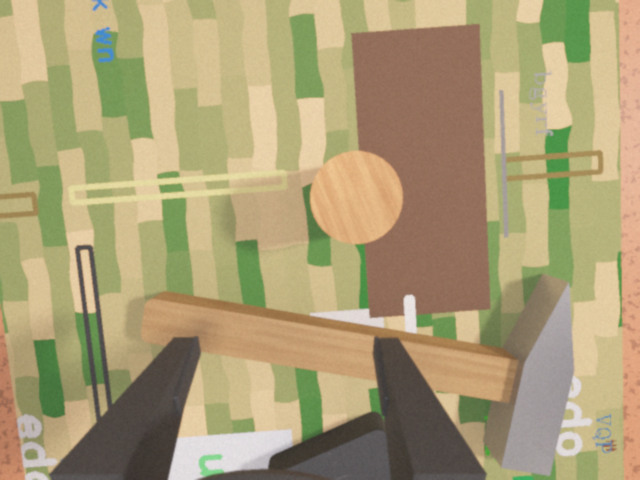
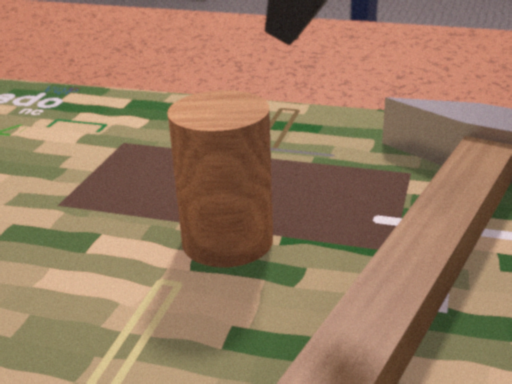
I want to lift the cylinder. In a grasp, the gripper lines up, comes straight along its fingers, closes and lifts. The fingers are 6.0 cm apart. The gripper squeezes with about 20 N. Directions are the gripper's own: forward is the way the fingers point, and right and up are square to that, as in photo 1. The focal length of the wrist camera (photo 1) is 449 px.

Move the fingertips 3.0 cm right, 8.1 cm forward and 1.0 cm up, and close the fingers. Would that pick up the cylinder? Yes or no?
Yes
